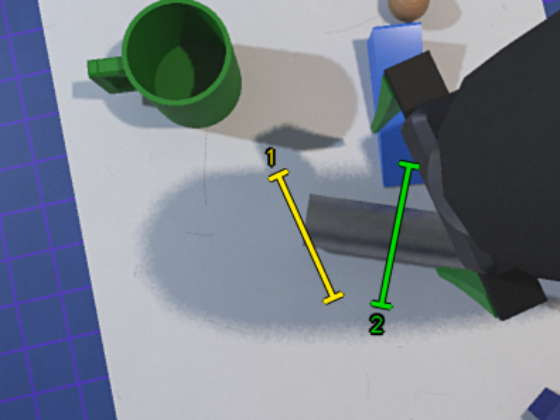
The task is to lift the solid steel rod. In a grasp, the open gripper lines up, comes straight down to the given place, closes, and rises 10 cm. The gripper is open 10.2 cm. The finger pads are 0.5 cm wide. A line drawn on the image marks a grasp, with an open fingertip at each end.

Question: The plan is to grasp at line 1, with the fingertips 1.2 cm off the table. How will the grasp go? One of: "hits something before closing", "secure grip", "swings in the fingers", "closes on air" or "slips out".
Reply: slips out
